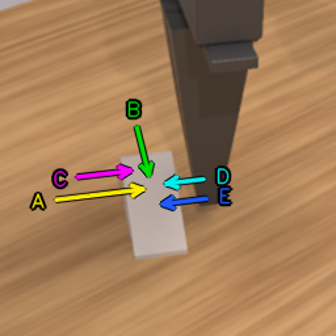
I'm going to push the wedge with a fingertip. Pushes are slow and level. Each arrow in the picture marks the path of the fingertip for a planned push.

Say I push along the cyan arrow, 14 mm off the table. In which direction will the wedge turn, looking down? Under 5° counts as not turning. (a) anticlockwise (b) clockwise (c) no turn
a
